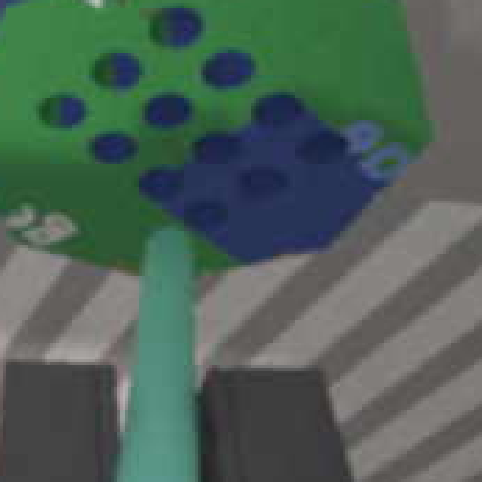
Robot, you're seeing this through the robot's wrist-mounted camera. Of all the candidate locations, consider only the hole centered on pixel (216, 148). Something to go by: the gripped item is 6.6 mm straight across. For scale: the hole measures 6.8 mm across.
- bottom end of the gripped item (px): (169, 249)
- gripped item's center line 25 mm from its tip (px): (166, 314)
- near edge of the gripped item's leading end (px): (166, 227)
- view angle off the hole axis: 45 degrees
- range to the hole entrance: 14.2 cm
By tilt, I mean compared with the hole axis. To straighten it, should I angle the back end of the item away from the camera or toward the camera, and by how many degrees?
Away from the camera, 33 degrees
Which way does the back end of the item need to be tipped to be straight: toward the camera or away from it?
The back end needs to be tipped away from the camera.
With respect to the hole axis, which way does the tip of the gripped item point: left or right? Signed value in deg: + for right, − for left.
1
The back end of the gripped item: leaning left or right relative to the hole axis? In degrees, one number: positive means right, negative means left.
-1
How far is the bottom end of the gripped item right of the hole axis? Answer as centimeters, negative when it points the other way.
-0.8
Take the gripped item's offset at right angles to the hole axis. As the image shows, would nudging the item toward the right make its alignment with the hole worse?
No
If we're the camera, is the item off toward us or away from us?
away from us
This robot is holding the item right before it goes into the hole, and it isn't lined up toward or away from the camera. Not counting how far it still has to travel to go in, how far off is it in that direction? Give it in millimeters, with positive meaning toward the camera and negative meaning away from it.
-11 mm
